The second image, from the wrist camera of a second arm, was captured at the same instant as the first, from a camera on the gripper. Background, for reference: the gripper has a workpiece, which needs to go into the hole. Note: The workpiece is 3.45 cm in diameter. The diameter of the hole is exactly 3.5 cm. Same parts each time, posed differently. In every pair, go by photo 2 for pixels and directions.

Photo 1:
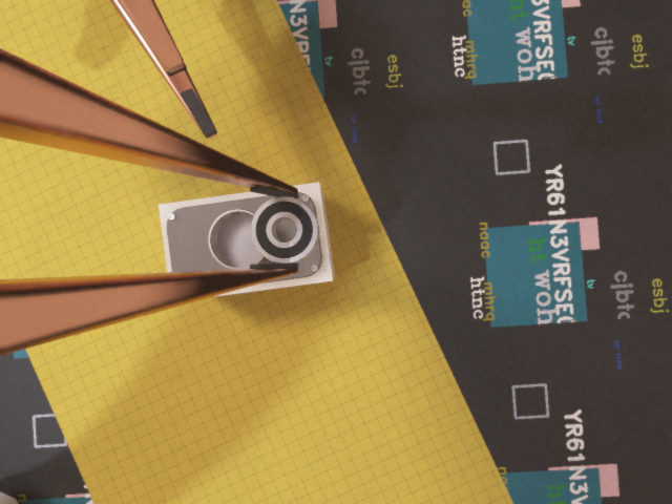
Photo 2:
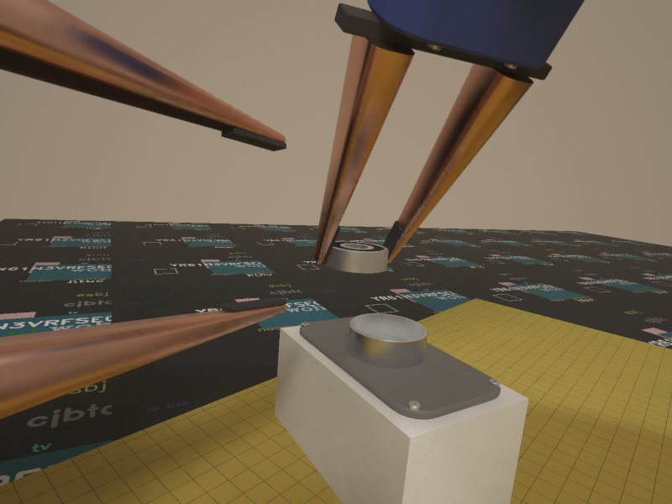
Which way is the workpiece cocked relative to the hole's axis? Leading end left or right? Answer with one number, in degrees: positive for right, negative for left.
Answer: 0
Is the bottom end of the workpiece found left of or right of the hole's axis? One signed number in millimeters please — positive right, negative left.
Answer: -20.1
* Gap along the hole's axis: 22.1 mm

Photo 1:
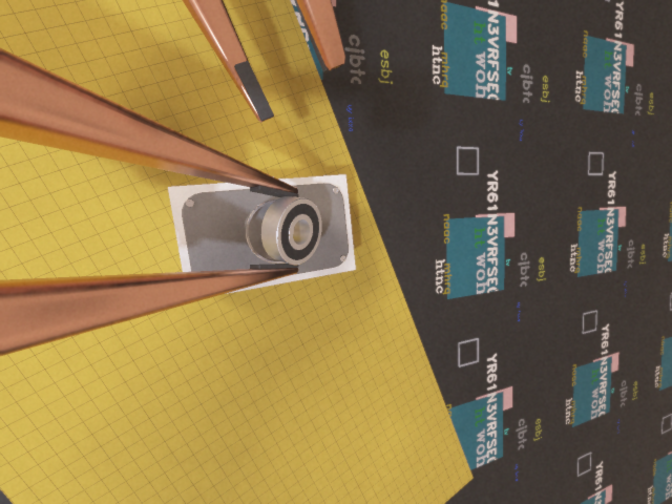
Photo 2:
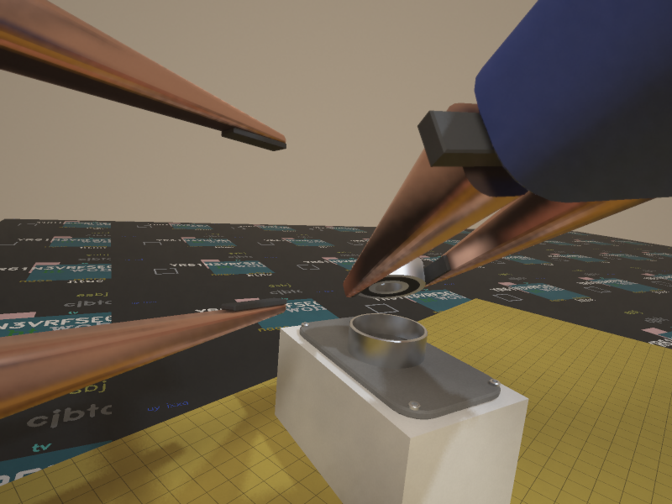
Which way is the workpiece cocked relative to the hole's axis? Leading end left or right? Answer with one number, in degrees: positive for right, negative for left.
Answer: 11
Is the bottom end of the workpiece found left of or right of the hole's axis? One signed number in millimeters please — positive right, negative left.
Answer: -1.8
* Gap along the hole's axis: 19.4 mm

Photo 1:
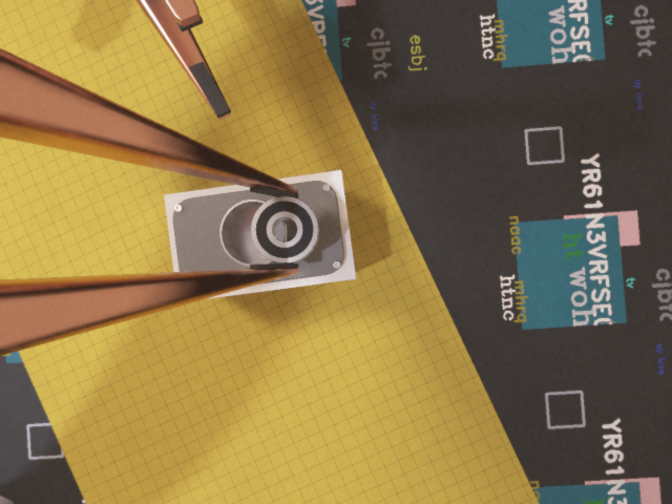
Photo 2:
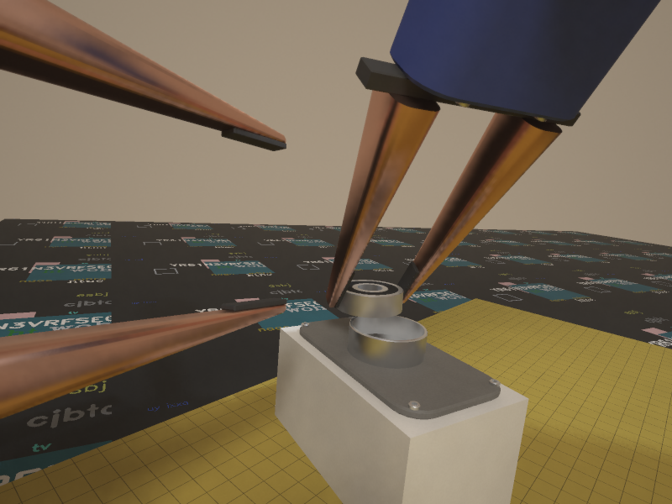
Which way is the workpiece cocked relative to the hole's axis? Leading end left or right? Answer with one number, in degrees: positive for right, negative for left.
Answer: 2
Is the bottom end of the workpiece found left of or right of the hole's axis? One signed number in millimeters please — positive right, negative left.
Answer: -10.6
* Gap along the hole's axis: 2.9 mm

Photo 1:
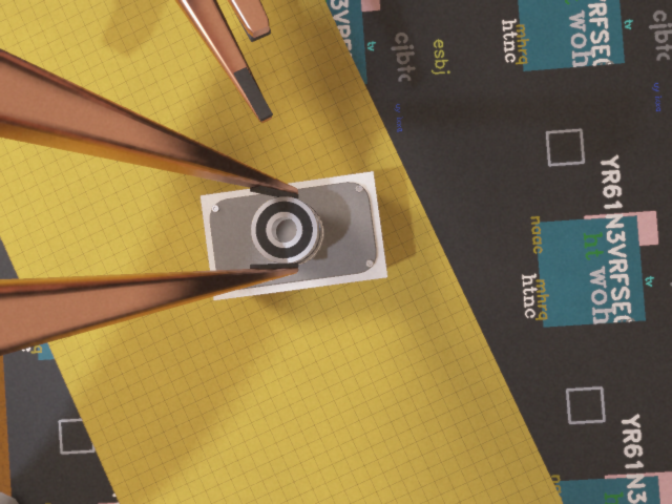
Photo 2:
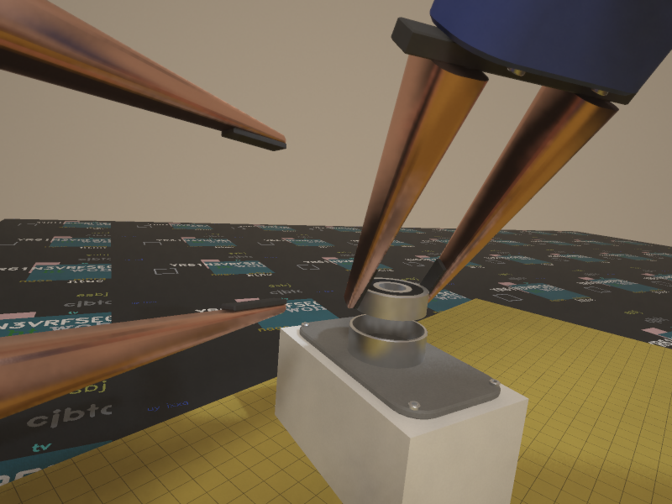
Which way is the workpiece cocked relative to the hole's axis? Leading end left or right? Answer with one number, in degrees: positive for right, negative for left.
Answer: 0
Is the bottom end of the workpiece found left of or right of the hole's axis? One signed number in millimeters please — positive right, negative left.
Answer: -0.1
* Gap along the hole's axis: 8.9 mm

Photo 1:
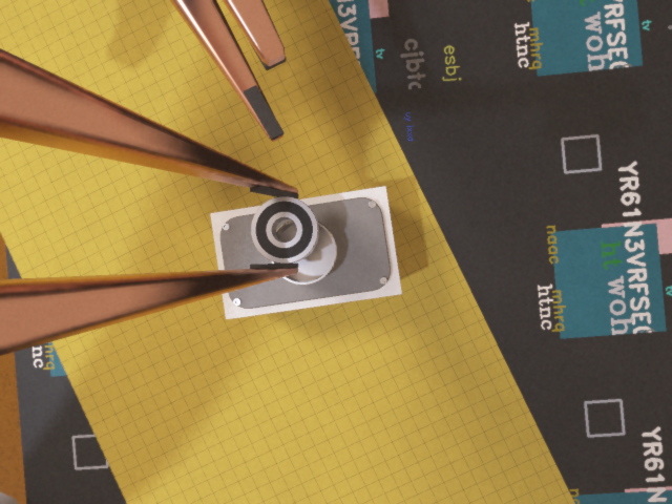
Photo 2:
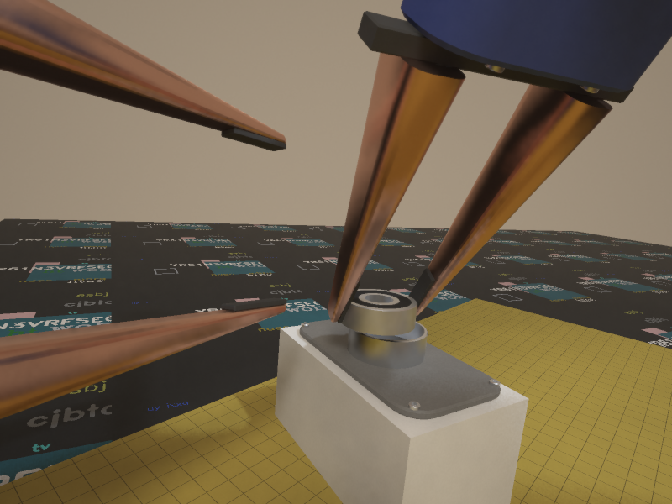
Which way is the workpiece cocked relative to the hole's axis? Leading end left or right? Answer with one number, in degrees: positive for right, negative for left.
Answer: 1
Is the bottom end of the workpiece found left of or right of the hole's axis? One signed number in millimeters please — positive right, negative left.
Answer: -5.5
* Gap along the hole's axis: 5.6 mm

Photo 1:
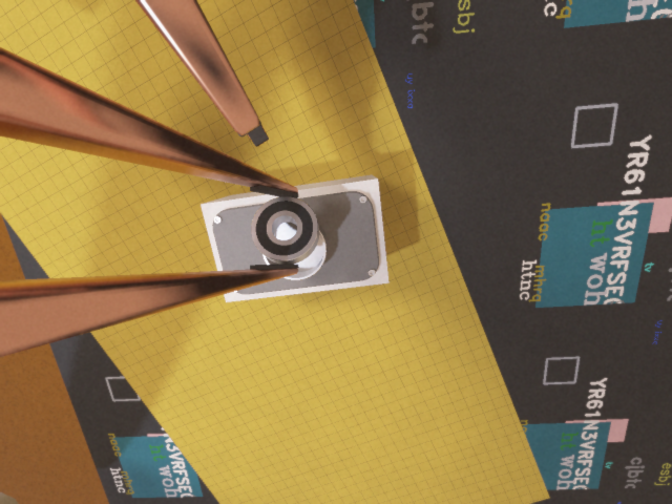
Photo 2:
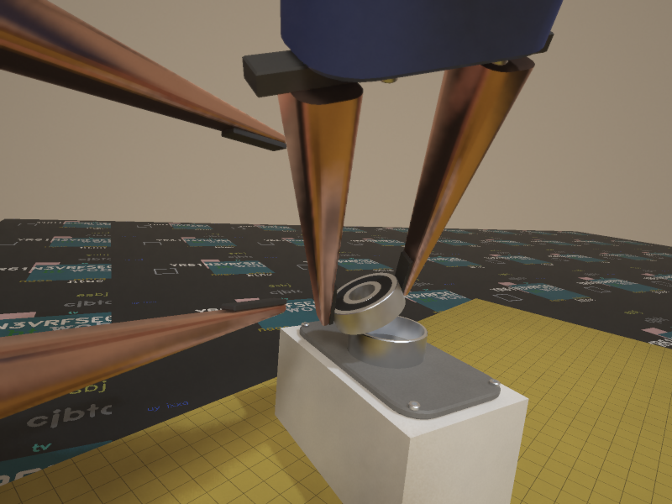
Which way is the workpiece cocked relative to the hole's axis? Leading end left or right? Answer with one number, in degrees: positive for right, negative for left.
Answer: 25
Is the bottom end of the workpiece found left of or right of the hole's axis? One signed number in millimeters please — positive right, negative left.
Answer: -9.3
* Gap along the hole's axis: 8.5 mm
